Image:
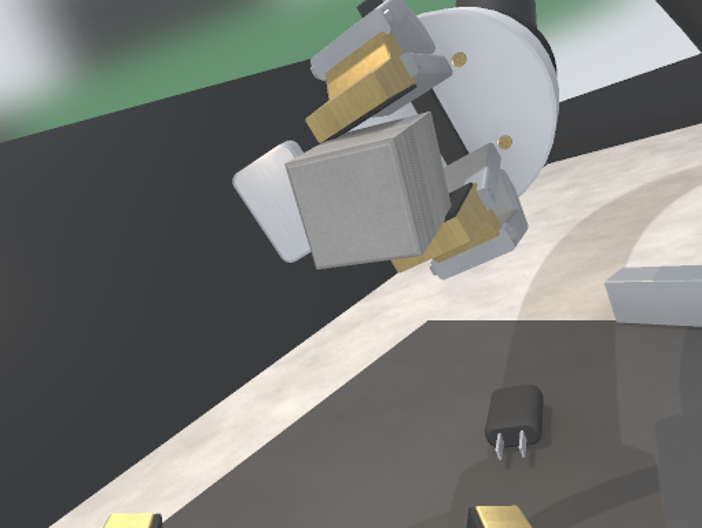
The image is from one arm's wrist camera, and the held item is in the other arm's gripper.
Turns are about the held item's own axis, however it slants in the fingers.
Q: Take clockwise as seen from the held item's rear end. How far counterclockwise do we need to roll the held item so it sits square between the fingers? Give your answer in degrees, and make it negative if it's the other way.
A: -17
